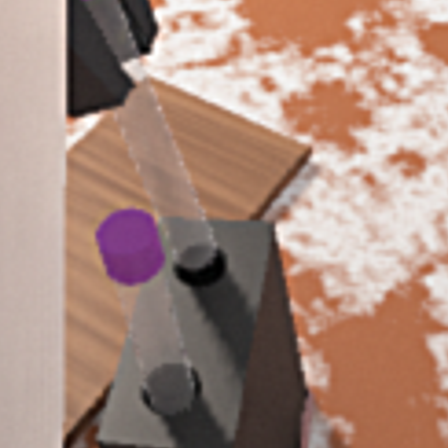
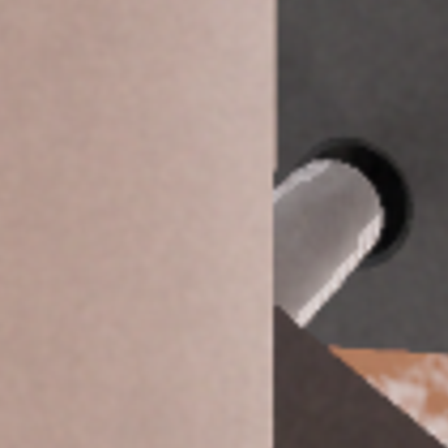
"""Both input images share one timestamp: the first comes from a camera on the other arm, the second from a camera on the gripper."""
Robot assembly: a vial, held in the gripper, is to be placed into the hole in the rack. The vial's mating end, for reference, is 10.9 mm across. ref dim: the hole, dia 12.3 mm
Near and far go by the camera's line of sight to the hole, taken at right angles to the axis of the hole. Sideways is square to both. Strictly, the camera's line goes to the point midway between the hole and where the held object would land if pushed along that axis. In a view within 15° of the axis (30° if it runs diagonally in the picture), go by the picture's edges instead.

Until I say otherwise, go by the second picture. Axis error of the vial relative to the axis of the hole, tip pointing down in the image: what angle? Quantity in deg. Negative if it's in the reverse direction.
-5

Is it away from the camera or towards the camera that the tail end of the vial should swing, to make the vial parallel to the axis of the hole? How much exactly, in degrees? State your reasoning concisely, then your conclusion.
If it were straight, the vial would be seen about 28° from end-on
It's seen about 22° from end-on
Its tail end leans 28 - 22 = 6° towards the camera, so its tip points away from the camera
So: Away, 6°
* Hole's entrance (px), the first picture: x=200, y=265
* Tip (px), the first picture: x=196, y=254
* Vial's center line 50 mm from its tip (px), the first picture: x=134, y=104
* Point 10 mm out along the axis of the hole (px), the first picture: x=194, y=238
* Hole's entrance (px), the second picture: x=349, y=203
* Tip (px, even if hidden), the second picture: x=332, y=210
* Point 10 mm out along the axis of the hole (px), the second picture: x=310, y=228
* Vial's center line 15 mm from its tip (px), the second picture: x=289, y=253
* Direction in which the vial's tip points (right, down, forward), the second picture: [0.28, -0.19, 0.94]
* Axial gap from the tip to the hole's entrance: 4.7 mm
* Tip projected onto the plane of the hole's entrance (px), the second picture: x=350, y=199
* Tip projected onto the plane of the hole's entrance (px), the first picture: x=200, y=266

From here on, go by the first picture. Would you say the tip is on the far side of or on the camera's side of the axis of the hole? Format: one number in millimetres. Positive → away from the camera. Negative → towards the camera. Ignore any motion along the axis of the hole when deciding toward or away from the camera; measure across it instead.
-0.4
